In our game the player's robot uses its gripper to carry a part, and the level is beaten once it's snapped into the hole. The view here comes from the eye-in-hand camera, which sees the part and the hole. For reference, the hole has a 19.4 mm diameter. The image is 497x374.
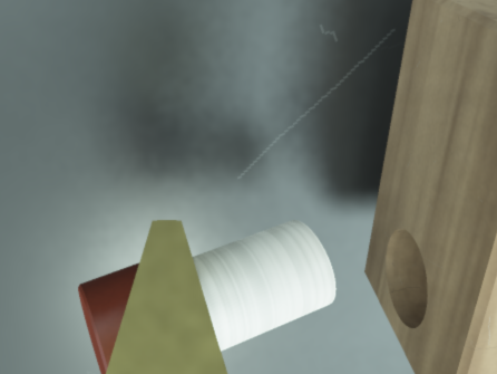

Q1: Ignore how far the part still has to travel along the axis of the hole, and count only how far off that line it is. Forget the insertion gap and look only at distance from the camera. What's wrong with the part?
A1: Too far from the camera.

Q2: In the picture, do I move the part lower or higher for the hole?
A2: Move it lower in the picture.

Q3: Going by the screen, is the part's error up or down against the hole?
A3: The error is up on the screen.

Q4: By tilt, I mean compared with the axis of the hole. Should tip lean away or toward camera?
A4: toward

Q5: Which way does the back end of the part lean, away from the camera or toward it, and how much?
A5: Toward the camera, 12 degrees.

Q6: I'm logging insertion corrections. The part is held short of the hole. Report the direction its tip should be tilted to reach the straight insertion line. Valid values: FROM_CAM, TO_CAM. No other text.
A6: TO_CAM

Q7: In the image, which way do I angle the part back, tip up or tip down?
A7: Tip down

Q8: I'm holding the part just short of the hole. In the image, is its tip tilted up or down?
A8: Up
